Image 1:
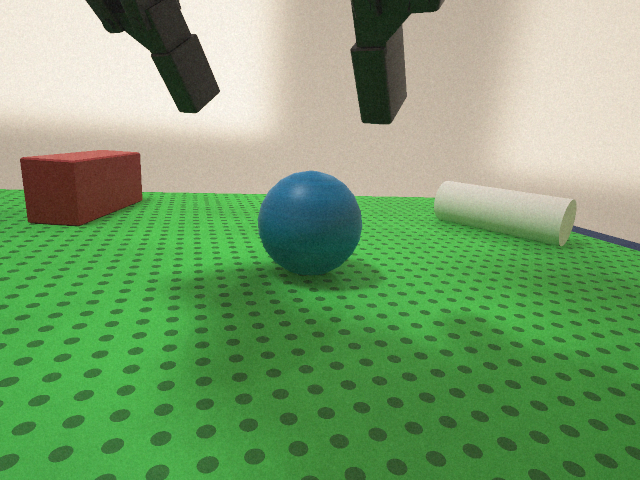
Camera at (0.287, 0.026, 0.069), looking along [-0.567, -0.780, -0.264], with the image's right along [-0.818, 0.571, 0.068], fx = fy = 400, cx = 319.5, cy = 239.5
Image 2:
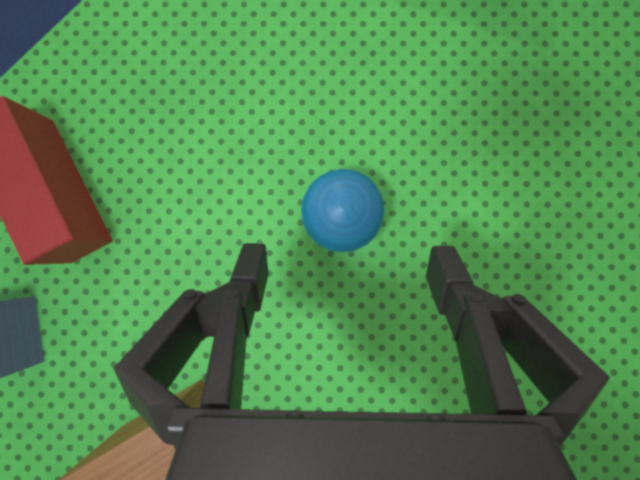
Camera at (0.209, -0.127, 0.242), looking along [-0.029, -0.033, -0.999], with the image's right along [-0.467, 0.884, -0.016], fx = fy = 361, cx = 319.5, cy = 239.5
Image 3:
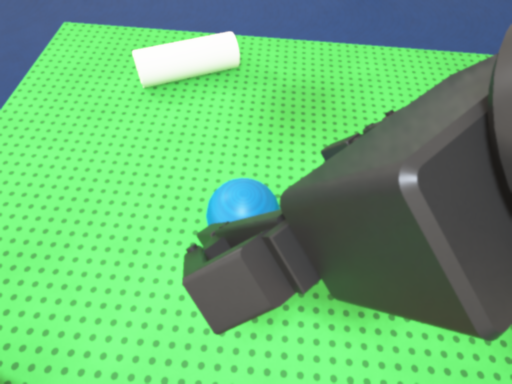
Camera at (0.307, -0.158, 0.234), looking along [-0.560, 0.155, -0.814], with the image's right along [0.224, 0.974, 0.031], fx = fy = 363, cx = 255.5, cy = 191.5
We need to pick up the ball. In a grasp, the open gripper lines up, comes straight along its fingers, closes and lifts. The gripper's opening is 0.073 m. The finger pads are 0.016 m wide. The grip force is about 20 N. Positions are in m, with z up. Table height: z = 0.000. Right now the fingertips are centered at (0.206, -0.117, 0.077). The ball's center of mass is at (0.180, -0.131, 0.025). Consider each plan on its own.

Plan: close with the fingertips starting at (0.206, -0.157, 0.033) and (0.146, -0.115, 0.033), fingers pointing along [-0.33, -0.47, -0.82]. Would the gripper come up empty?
No.

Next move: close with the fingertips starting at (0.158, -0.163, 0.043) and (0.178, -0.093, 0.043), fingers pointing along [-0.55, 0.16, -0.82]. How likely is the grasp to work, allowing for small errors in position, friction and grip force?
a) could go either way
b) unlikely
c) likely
b

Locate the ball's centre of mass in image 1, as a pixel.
(310, 223)

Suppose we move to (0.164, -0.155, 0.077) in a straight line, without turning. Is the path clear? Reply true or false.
true

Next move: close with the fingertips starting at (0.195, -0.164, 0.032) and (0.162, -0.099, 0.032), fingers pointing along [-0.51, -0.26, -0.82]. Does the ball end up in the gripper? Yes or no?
Yes
